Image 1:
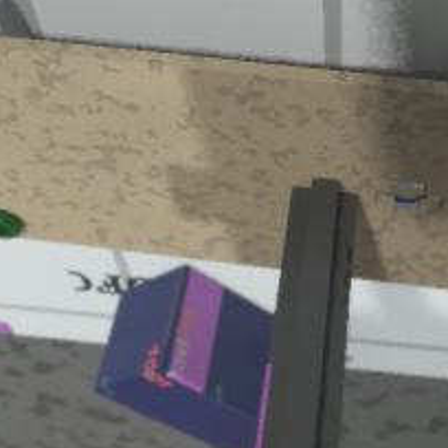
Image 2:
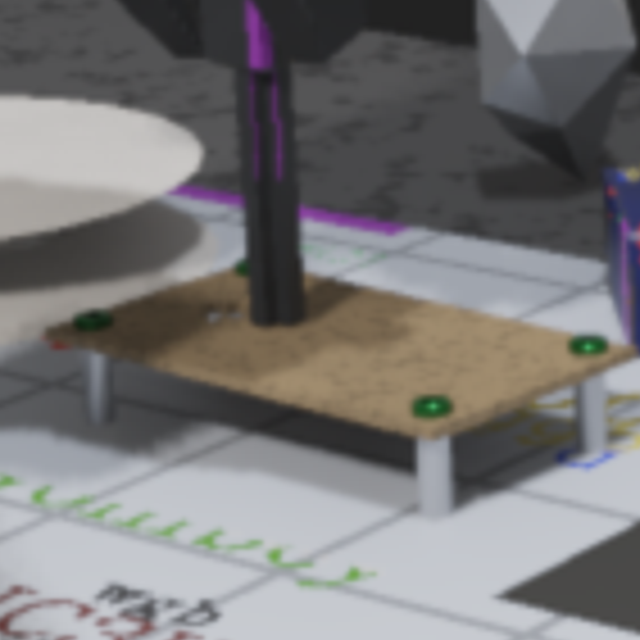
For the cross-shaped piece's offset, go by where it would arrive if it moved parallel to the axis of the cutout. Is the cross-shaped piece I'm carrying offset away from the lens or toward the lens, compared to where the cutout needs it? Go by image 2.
It's offset toward the lens.
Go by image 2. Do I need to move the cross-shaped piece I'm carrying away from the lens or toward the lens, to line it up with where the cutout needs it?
I need to move it away from the lens.
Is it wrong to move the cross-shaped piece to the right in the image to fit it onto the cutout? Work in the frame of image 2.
Yes
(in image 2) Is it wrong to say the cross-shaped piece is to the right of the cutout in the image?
No
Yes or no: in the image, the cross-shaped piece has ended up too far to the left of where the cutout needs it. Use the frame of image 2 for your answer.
No
